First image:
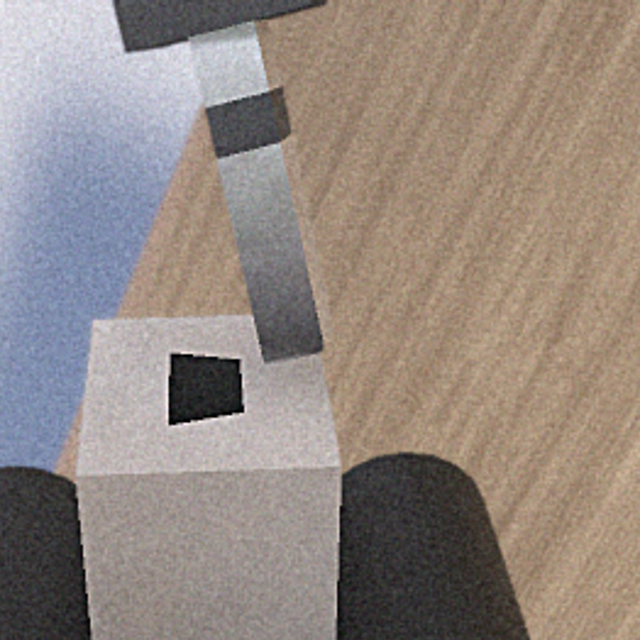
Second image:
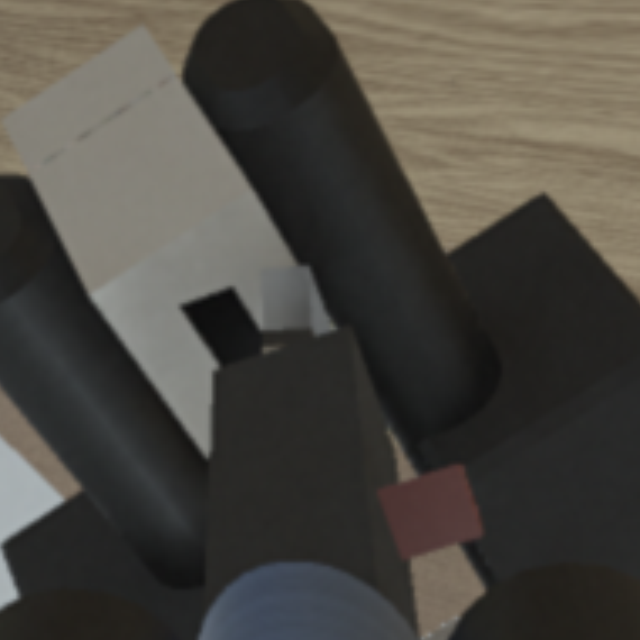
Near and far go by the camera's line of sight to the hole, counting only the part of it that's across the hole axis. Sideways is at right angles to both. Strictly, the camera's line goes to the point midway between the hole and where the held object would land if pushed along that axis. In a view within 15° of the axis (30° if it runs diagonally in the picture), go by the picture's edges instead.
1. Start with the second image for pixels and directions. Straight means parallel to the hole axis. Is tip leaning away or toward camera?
away

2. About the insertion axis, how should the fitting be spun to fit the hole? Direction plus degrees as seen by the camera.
CCW 9°

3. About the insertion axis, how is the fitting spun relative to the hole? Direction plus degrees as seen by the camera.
CW 9°

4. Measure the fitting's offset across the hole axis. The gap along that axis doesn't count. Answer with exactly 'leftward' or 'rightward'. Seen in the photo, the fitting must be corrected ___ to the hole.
leftward

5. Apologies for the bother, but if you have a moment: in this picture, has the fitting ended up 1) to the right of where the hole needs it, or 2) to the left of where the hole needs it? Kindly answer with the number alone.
1

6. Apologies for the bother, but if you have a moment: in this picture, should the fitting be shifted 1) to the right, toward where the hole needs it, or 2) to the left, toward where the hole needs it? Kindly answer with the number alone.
2

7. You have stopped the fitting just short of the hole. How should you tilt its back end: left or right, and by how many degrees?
Right, 12°

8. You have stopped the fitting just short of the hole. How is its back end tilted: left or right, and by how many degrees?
Left, 12°

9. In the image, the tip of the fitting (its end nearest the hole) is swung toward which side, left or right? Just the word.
right
